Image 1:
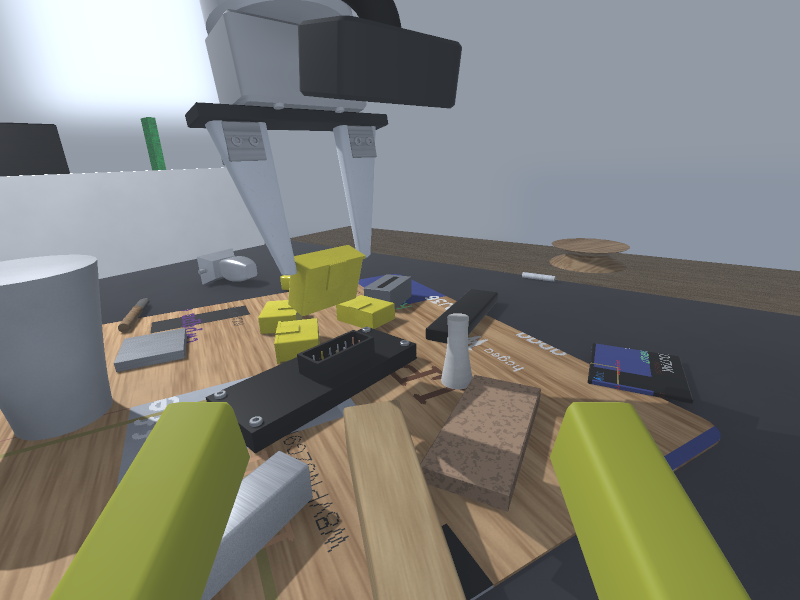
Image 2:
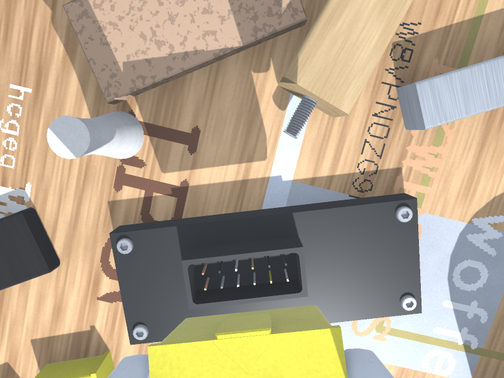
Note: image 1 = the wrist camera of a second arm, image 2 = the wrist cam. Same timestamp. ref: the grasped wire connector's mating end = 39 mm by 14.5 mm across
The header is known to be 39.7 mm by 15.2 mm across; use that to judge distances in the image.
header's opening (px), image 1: (336, 345)
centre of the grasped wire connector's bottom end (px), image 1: (323, 300)
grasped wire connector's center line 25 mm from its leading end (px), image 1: (328, 262)
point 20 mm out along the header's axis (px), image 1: (334, 313)
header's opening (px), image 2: (245, 278)
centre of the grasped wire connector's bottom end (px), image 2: (253, 337)
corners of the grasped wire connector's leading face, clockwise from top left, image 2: (183, 318), (318, 304), (325, 357), (187, 371)
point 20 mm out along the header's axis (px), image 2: (244, 306)
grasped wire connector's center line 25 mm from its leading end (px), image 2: (248, 368)
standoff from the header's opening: 27 mm
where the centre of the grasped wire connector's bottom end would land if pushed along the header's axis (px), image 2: (252, 294)
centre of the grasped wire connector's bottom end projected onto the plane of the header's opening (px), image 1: (327, 343)

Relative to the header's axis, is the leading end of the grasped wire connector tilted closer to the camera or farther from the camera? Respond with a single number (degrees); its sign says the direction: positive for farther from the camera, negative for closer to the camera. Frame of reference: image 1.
+13.8

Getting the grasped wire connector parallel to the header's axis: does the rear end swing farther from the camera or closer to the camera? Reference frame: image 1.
farther

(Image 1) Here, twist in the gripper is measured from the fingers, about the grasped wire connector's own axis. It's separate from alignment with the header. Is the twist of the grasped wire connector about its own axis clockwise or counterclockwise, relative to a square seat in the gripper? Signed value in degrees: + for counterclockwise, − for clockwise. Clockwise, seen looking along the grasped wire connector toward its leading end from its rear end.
+4.4

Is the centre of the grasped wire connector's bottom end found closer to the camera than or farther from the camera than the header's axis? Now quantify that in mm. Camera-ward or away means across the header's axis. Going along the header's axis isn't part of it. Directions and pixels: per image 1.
farther, 4 mm

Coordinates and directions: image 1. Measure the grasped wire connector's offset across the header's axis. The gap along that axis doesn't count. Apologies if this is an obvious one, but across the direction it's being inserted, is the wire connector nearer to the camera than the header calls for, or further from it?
further

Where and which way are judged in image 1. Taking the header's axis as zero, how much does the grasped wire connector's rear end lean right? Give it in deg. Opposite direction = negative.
+11.0

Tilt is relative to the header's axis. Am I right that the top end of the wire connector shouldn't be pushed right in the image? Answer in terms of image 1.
Yes

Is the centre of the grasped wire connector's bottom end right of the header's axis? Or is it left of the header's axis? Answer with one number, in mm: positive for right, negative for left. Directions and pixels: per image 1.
-5

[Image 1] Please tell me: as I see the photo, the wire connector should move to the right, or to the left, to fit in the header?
To the right

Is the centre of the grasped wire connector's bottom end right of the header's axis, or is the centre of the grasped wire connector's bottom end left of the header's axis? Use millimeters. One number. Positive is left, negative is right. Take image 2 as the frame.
-3

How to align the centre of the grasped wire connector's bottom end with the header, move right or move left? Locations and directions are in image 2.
left
